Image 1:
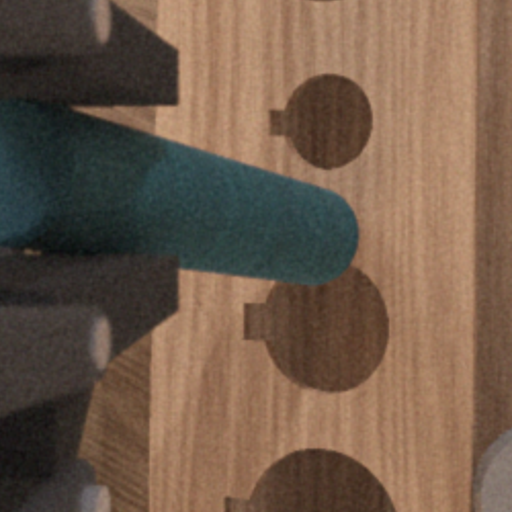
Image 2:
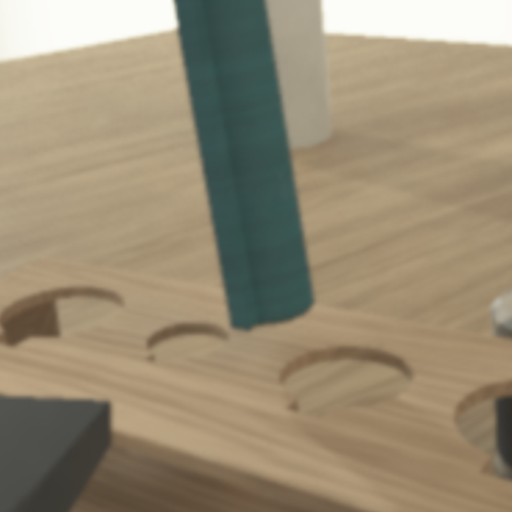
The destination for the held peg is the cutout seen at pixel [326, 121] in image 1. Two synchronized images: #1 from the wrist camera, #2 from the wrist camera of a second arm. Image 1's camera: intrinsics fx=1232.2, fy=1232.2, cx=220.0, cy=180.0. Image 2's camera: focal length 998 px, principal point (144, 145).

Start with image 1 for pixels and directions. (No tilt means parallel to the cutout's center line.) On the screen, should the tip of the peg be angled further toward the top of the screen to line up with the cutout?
Yes
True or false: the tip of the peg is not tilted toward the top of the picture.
True
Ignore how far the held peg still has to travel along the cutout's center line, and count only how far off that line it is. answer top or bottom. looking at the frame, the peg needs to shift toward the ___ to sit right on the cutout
top
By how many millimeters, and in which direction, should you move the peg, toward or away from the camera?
4 mm away from the camera
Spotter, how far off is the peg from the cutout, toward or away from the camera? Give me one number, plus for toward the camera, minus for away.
+4 mm
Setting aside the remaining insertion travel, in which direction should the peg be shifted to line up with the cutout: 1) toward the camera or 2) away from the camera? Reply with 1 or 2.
2
